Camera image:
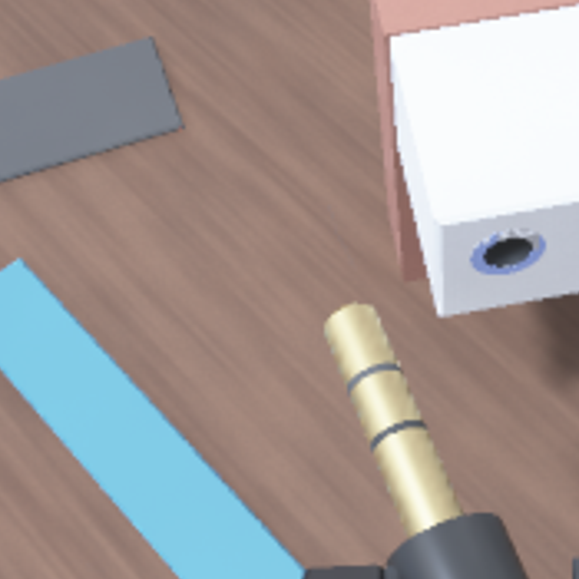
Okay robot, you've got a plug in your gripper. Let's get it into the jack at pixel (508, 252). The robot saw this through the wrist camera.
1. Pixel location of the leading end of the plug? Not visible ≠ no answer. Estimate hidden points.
[347, 315]

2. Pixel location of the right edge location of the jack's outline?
[532, 246]

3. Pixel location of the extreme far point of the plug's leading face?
[350, 325]

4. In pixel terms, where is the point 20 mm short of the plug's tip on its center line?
[410, 464]

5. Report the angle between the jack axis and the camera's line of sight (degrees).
56.6

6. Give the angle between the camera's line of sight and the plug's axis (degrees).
58.6

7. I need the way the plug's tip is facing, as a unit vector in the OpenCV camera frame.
[-0.35, -0.79, 0.51]

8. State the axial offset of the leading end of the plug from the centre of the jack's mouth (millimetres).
20

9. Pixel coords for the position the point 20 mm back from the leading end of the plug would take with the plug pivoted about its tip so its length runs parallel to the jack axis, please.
[377, 472]

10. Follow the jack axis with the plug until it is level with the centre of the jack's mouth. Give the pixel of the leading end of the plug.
[320, 180]

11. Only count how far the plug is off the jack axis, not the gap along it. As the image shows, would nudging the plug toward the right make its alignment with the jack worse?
No

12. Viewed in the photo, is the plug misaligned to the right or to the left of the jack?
Left

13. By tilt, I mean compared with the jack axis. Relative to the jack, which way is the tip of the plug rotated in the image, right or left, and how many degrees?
Left, 10.1 degrees

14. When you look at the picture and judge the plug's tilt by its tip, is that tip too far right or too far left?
The tip is too far left.

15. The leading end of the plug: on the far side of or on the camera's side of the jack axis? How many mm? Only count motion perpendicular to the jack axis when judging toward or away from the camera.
25 mm to the camera's side

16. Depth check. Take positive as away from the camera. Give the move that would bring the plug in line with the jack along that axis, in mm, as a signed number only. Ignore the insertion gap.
+25
